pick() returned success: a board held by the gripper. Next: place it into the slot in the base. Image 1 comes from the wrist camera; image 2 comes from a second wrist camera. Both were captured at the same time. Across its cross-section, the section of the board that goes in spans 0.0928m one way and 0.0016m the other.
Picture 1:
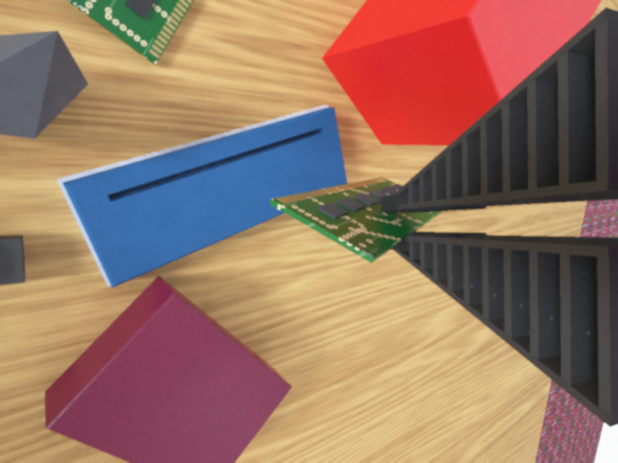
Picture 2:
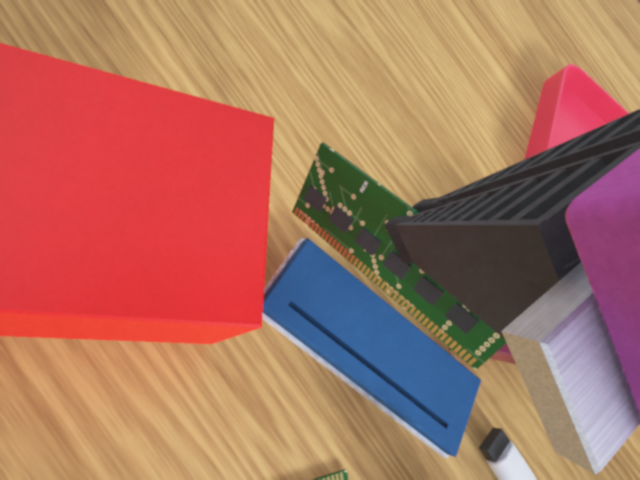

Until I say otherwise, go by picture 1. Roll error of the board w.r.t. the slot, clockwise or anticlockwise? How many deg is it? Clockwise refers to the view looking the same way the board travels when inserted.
20 degrees clockwise
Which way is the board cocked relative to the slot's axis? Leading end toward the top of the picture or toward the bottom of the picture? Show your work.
Leading end at (340, 186)
30 mm back along its center line: (409, 221)
If it were straight, that would be at (399, 195)
The difference has a component of 25.6 px toward the bottom of the picture
At about 2.9 px/mm, that's 25.6 / 2.9 = 8.8 mm
Its tail end leans asin(8.8 / 30) = 17° that way, so its leading end points toward the top of the picture
So: up
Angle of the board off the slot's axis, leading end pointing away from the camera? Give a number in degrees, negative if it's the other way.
-26
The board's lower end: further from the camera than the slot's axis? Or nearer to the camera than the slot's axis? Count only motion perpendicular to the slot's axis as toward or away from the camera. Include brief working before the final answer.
Picture 1: leading end at (340, 186), slot at (232, 159)
Picture 2: leading end at (374, 282), slot at (371, 367)
Let g be the gap along the axis, d the offset away from picture 1's camera, and s the offset downward in picture 1
s ≈ 5.1 mm
In picture 1 it looks 42.3 mm out along the axis: 0.41 g + 0.91 d - 0.04 s = 42.3
In picture 2 it looks 2.7 mm out along the axis: 0.52 g - 0.46 d + 0.72 s = 2.7
Solving: g = 28.2 mm, d = 34.0 mm
So: further
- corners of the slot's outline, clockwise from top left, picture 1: (112, 193), (319, 128), (320, 133), (115, 200)
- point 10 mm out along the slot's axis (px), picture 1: (243, 160)
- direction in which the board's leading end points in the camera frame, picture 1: [-0.79, -0.46, 0.39]
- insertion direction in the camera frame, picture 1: [-0.58, -0.19, 0.79]
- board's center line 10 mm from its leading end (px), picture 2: (386, 264)
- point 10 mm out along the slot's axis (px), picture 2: (384, 367)
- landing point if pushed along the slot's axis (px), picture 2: (341, 294)
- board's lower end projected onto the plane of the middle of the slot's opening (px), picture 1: (300, 180)
